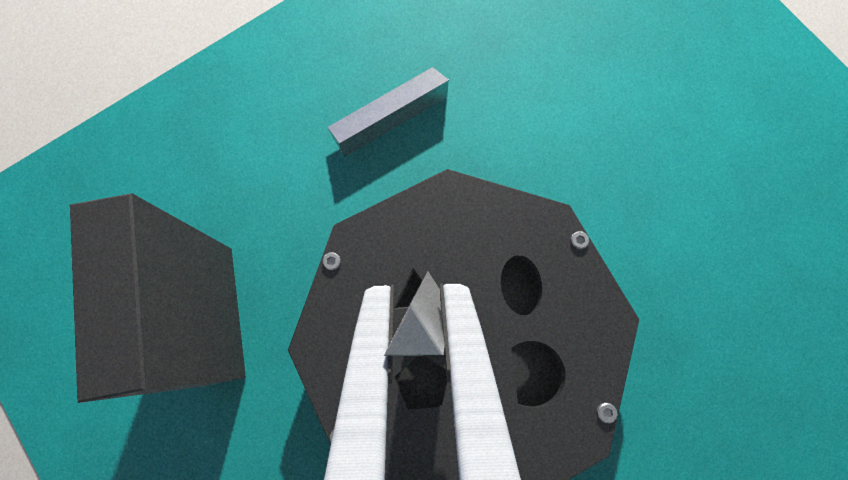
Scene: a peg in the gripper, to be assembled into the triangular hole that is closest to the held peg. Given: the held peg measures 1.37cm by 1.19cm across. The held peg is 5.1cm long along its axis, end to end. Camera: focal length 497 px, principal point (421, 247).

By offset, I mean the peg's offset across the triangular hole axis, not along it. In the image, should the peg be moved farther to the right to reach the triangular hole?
No
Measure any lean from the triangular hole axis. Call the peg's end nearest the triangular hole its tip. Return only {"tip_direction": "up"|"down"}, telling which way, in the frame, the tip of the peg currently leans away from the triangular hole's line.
{"tip_direction": "up"}
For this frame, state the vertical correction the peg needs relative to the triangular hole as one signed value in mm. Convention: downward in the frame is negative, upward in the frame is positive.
+0.9 mm
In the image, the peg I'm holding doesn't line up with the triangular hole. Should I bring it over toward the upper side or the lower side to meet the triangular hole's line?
upper
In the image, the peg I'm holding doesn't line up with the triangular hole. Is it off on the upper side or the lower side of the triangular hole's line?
lower
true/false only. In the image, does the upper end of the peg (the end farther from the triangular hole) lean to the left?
true
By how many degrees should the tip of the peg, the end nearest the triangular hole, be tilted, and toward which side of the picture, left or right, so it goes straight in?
5° to the left
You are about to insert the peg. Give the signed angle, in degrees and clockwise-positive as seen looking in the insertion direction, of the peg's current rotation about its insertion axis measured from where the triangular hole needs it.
+3°
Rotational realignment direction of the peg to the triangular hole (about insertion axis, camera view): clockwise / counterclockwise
counterclockwise
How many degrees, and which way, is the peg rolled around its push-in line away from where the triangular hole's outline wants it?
3° clockwise.
